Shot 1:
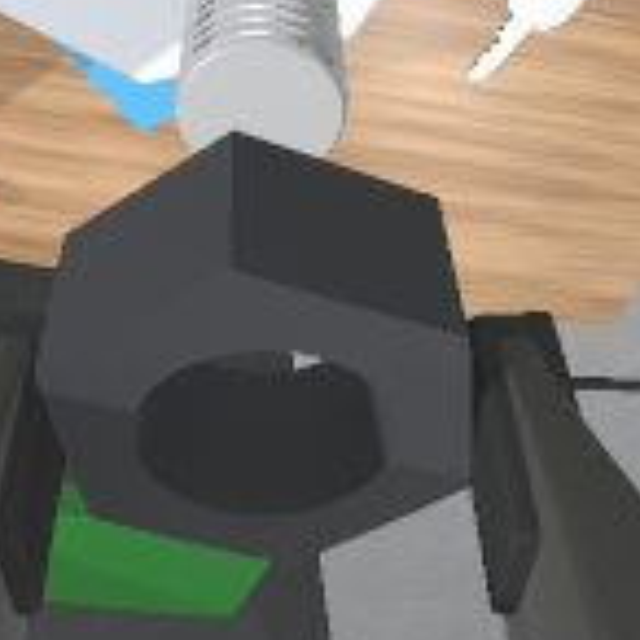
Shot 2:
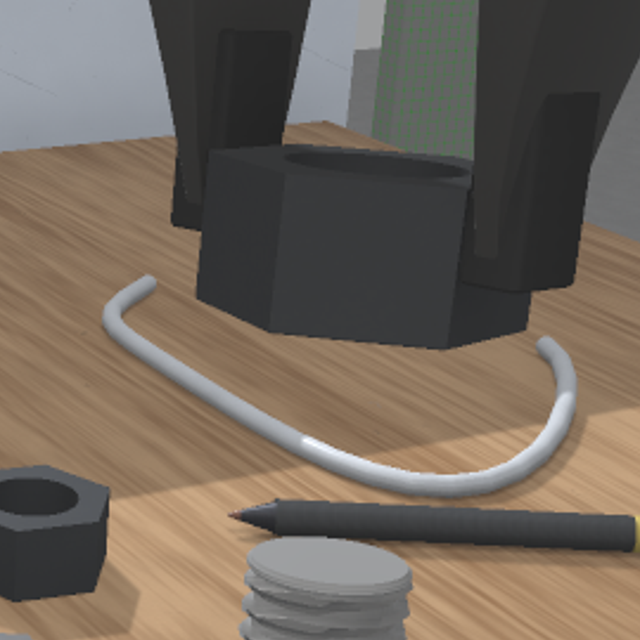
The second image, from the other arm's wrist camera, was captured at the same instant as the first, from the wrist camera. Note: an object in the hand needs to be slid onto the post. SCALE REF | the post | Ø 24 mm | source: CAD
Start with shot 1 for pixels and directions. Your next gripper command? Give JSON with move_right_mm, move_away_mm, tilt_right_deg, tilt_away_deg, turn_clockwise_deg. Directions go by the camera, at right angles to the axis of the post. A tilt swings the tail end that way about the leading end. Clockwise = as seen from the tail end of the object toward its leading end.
{"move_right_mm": -0.2, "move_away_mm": -0.1, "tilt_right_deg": 0, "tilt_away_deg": 0, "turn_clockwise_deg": 0}
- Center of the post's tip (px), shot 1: [261, 115]
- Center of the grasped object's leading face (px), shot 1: [262, 295]
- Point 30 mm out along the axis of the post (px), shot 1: [260, 264]
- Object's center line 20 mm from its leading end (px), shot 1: [264, 437]
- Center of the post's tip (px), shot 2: [329, 559]
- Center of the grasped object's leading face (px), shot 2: [358, 315]
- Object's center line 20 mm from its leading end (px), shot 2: [376, 167]
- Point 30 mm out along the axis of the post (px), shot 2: [353, 351]
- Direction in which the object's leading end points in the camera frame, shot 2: [-0.06, 0.96, 0.28]
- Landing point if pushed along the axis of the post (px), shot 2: [330, 560]
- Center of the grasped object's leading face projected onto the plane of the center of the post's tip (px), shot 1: [263, 116]
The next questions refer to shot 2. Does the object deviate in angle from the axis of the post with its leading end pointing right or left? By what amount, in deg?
0 degrees
